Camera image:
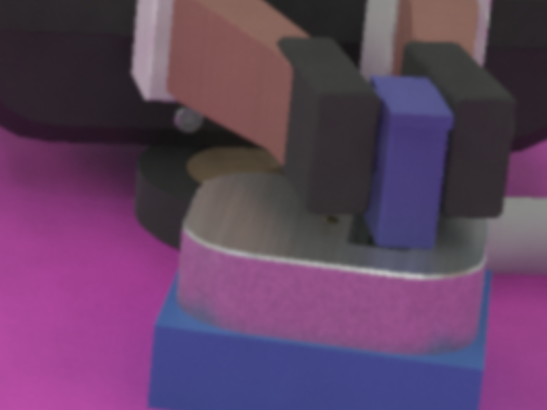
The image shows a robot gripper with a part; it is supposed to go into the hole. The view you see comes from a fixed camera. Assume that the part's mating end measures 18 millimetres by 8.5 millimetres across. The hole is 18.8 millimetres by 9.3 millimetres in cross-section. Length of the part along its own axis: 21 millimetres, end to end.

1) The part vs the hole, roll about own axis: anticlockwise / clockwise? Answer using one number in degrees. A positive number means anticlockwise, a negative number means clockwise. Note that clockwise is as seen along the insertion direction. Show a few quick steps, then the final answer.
Across its bottom, its midline runs from [367, 226] to [424, 229]
Matched to the hole, that would run from [367, 224] to [424, 231]
So it's rolled about 13° anticlockwise
Answer: 13

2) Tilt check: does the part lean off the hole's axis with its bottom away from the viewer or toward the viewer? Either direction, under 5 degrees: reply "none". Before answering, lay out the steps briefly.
Bottom at [395, 228]
20 mm back along its center line: [410, 100]
If it were straight, that would be at [410, 100]
The difference has a component of 0.0 px toward the viewer
At about 1.85 px/mm, that's 0.0 / 1.85 = 0.0 mm
Its top leans asin(0.0 / 20) = 0° that way
Answer: none

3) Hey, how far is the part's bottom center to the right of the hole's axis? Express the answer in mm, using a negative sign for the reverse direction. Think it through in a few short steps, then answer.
Bottom at [395, 228], hole at [382, 227]
Gap along the axis ≈ 0.1 mm
Pushed straight in, it lands at [395, 229]
Its miss has a component of 13.5 px to the right
Scale that way ≈ 6.77 px/mm
Offset = 13.5 / 6.77 = 2.0 mm
Answer: 2.0

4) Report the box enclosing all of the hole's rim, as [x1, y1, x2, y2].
[346, 204, 416, 251]

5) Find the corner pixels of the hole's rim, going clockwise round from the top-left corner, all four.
[356, 204], [416, 212], [409, 251], [346, 243]

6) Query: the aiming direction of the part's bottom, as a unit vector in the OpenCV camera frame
[-0.06, 0.95, 0.30]
